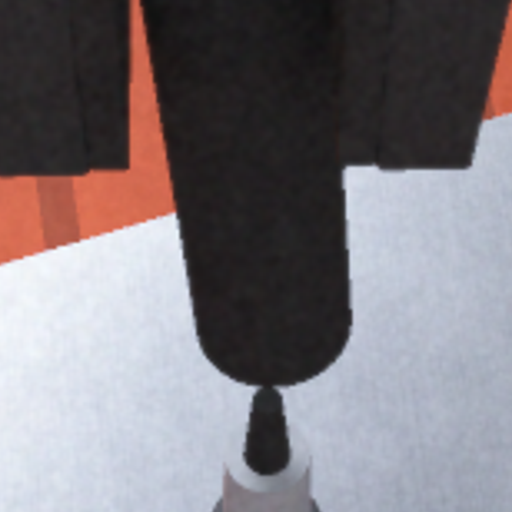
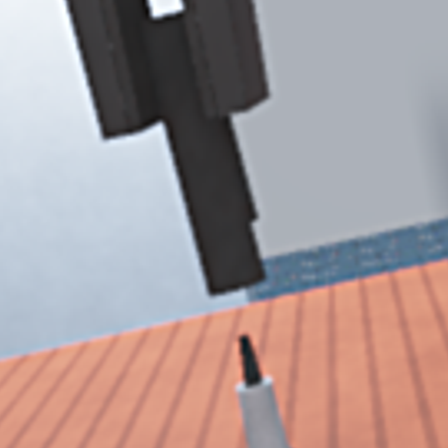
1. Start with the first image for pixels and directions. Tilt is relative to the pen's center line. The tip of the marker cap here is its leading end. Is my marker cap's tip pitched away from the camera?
No.

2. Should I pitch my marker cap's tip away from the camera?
Yes.

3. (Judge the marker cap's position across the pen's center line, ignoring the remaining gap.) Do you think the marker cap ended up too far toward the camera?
No

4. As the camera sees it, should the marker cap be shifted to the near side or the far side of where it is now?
the near side

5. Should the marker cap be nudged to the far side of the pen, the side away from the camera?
No

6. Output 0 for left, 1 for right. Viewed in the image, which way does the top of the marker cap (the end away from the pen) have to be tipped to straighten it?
1

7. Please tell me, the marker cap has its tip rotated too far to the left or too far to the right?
Too far to the right.

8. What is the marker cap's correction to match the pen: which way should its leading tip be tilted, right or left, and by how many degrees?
Left, 4 degrees
